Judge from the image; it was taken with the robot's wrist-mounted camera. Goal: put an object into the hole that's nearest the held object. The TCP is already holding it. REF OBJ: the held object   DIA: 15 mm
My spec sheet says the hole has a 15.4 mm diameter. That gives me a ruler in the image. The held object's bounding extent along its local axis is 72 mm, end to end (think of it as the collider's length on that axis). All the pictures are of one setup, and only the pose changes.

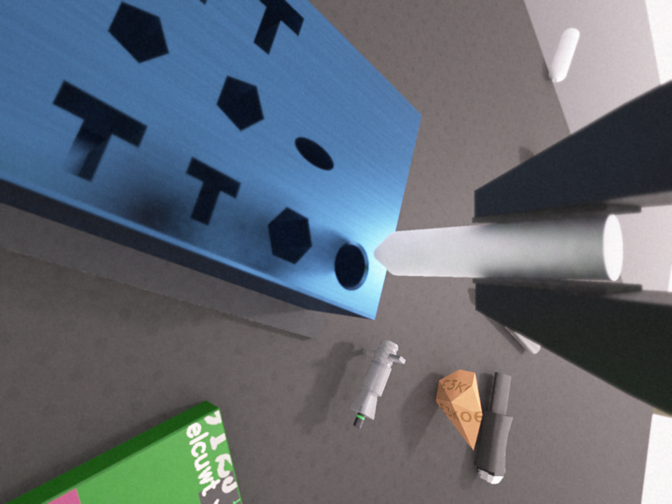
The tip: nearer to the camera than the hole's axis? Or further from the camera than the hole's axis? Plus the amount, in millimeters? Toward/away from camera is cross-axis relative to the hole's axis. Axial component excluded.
further, 8.8 mm
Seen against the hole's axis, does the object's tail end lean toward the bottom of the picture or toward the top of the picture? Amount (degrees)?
up, 1°
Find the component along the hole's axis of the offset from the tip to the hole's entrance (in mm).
3.9 mm

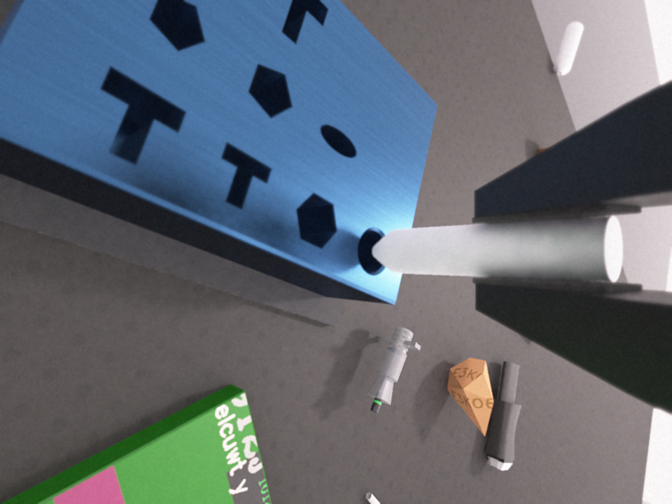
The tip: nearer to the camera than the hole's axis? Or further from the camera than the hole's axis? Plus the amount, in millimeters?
0.0 mm
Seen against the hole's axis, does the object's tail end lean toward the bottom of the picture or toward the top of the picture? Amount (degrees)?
0°
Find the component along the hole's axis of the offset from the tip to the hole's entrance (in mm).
1.1 mm

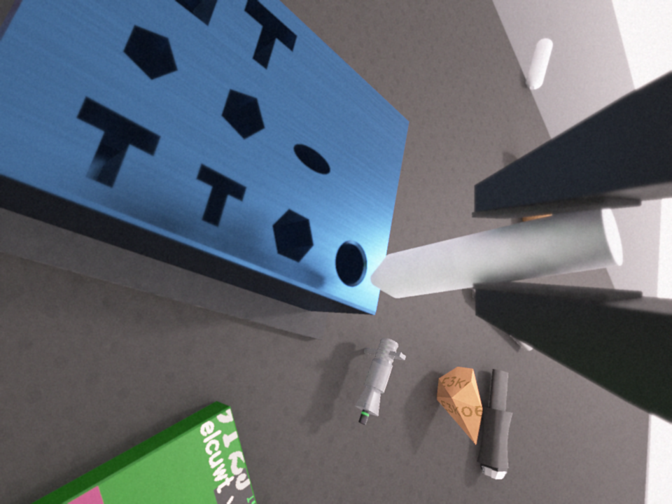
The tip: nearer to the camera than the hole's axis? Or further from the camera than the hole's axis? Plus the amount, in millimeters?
further, 0.2 mm
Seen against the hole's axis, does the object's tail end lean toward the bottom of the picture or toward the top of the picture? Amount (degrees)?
up, 7°
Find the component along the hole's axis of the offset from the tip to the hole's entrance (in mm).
10.2 mm

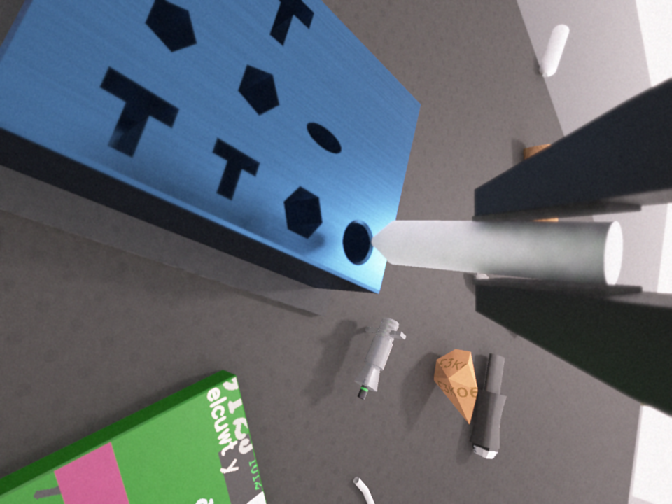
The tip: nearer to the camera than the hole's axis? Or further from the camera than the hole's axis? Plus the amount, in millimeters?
nearer, 2.3 mm
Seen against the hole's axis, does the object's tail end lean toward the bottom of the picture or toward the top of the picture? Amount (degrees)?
down, 4°
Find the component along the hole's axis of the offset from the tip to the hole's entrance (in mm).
10.6 mm

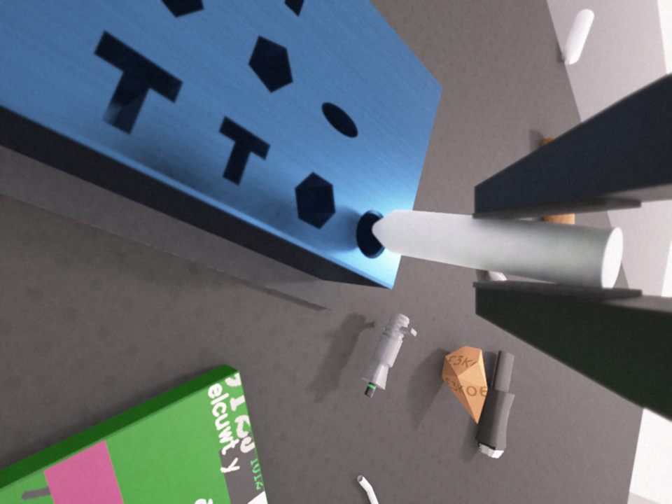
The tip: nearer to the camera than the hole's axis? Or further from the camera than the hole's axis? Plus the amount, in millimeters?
further, 1.6 mm
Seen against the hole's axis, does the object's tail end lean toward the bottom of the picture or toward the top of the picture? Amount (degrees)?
down, 6°
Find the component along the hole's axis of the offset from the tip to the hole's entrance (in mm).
0.4 mm

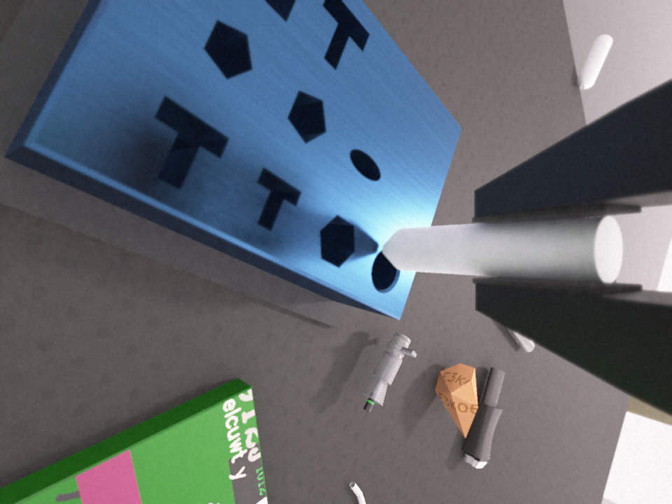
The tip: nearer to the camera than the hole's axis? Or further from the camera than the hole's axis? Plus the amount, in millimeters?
nearer, 4.7 mm
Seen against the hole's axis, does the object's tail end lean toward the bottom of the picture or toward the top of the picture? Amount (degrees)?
up, 5°
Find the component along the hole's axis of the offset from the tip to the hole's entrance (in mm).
2.2 mm
